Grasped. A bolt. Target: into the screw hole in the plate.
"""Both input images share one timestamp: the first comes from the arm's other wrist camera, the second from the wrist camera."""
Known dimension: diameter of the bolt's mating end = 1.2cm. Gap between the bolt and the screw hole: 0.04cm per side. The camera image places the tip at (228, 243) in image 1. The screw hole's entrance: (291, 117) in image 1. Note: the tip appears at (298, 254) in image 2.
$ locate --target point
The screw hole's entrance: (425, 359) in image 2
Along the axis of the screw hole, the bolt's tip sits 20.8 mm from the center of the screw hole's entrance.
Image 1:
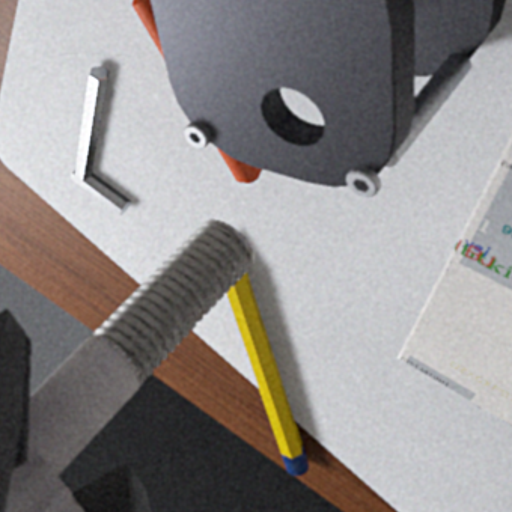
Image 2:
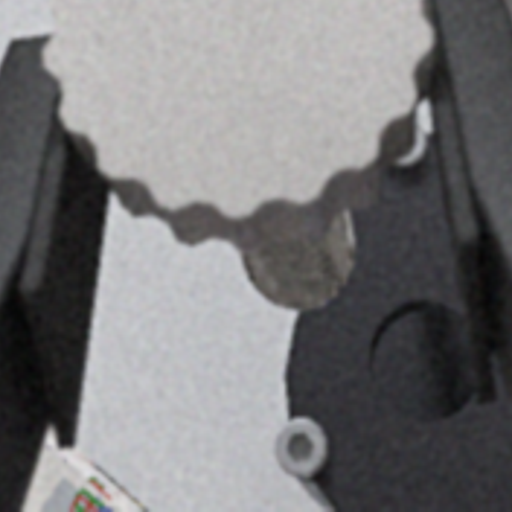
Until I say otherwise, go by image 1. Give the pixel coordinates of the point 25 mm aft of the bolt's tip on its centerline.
(140, 335)

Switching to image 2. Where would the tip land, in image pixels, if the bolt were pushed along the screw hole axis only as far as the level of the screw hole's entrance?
(314, 295)

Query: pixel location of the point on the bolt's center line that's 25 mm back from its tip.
(279, 180)

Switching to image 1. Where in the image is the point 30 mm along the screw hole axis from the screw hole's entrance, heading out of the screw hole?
(195, 222)

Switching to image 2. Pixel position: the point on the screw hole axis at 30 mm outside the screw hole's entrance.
(417, 305)

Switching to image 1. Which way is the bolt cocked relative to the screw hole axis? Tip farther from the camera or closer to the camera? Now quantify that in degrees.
1 degree closer

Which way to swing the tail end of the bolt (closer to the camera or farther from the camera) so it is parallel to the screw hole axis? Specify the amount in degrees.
1 degree closer

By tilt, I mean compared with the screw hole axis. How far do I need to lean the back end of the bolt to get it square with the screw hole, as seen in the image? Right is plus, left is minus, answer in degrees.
2°

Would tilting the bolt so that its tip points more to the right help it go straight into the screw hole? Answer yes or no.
no

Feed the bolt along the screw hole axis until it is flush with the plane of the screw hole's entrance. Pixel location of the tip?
(288, 174)

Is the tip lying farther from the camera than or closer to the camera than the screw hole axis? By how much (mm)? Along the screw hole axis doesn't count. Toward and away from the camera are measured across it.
13 mm farther

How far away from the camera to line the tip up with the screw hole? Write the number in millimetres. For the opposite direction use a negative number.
-13

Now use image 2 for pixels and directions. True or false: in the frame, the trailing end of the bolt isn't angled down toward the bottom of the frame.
True

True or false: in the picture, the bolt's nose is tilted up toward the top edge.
False

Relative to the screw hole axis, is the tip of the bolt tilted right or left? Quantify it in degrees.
1 degree left

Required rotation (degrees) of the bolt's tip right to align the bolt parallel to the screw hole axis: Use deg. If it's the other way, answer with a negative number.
1
